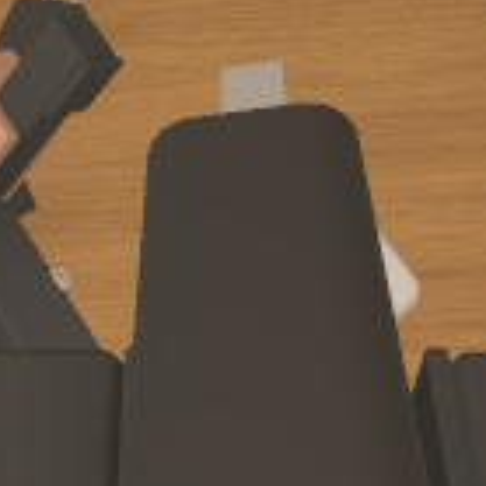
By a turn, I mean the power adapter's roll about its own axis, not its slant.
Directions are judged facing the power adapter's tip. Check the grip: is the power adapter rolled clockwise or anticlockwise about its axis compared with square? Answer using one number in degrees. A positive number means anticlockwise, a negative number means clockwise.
-10.9
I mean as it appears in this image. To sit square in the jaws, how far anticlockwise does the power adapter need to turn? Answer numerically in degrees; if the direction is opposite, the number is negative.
-10.9
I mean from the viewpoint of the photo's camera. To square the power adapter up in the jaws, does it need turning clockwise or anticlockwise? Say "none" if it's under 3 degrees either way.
clockwise
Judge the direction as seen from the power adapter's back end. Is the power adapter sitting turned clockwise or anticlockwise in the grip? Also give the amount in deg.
anticlockwise, 10.9 degrees
